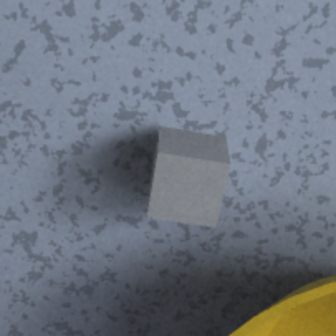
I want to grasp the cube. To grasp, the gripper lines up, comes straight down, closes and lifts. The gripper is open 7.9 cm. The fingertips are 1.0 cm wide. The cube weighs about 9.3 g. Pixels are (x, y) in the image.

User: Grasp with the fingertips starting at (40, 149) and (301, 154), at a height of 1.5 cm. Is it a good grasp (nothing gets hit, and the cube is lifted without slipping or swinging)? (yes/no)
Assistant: yes
